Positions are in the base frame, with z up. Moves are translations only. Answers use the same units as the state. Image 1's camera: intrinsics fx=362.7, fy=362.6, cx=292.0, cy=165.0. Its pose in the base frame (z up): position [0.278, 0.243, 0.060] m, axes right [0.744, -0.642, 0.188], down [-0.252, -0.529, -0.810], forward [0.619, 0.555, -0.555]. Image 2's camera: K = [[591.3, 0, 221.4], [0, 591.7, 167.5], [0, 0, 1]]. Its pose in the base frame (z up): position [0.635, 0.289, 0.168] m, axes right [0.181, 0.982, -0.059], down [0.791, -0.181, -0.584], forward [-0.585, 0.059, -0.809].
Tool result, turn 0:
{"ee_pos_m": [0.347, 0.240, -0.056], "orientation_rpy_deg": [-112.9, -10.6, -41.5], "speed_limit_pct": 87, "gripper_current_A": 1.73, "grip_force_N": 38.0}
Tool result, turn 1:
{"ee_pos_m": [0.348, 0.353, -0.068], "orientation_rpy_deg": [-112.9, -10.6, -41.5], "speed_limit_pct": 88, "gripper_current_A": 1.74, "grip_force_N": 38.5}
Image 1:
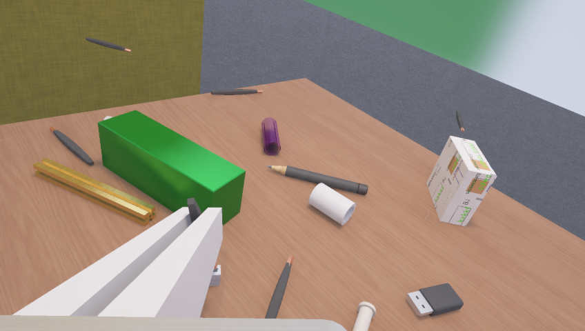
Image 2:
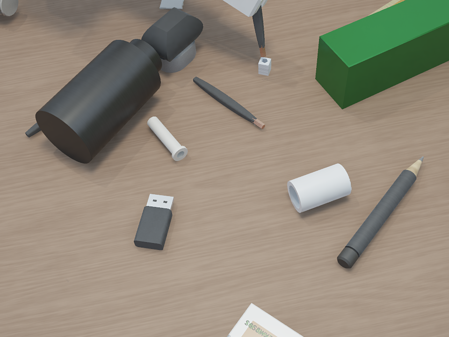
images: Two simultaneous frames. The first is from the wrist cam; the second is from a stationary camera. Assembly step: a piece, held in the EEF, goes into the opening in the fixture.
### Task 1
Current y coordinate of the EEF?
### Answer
0.353

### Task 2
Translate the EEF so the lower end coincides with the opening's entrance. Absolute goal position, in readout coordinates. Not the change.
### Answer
[0.349, 0.354, -0.072]

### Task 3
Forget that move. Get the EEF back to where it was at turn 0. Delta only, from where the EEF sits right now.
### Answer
[-0.001, -0.113, 0.012]

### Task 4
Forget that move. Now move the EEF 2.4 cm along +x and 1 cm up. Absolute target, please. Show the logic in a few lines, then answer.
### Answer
Now at [0.348, 0.353, -0.068]
Move by [0.024, 0.000, 0.010]
x: 0.348 + 0.024 = 0.372
y: 0.353 + 0.000 = 0.353
z: -0.068 + 0.010 = -0.058
Answer: [0.372, 0.353, -0.058]
